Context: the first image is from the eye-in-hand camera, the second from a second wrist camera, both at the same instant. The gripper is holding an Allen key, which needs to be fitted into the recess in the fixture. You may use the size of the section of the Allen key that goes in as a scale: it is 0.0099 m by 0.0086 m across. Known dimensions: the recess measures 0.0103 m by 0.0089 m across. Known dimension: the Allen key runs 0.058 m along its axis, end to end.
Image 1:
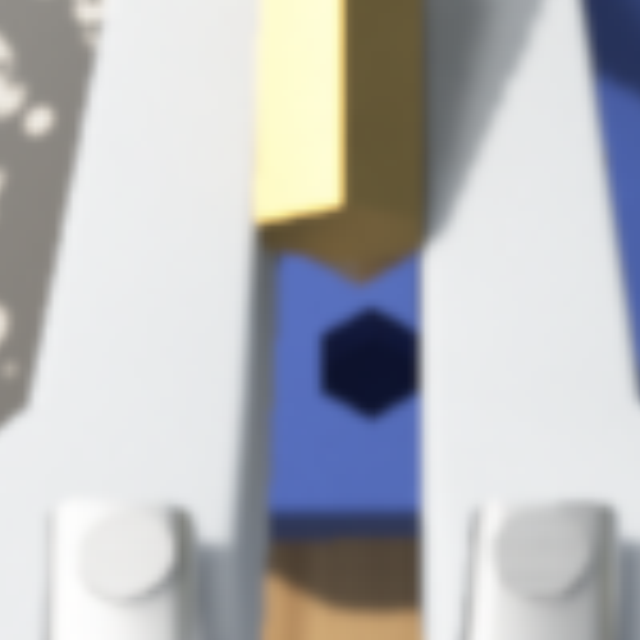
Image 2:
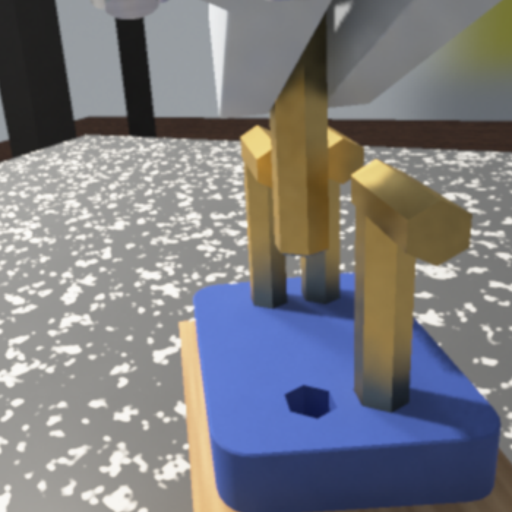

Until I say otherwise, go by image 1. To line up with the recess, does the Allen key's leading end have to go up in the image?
No
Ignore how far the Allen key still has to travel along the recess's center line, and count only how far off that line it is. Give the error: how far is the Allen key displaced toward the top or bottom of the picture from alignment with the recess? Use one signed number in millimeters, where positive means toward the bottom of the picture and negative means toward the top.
-3.5 mm
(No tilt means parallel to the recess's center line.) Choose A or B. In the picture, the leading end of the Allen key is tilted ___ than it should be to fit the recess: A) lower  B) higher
A
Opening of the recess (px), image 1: [371, 362]
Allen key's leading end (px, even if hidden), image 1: [360, 226]
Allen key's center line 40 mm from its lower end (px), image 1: [348, 12]
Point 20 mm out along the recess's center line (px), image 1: [365, 306]
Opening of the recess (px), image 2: [310, 401]
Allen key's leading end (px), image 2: [301, 249]
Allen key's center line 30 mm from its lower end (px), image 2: [297, 81]
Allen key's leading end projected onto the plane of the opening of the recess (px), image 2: [305, 389]
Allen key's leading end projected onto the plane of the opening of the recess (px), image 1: [370, 323]
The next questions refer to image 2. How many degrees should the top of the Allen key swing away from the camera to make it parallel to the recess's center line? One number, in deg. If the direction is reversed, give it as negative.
-3
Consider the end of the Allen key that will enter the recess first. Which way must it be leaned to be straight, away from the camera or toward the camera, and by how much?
Away from the camera, 3°
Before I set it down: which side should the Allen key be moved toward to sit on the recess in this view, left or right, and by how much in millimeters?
Right, 0.9 millimeters
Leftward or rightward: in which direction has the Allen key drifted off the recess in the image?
Leftward
